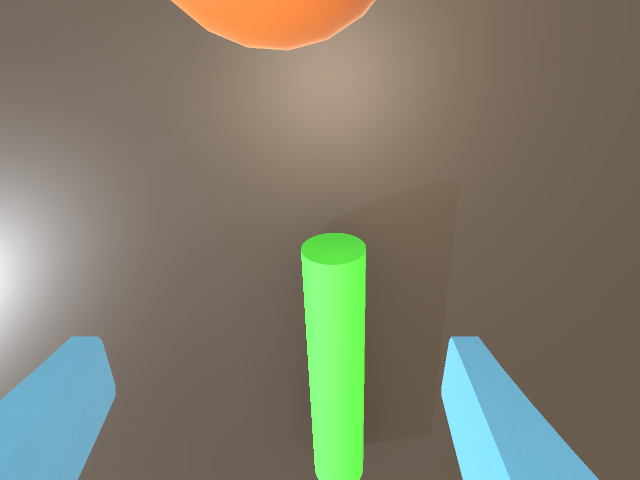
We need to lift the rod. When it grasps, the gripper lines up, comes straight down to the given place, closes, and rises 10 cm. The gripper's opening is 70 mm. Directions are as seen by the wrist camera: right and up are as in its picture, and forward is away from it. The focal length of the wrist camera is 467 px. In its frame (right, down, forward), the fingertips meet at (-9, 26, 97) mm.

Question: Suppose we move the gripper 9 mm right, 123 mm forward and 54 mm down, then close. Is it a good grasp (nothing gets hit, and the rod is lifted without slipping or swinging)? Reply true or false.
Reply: false
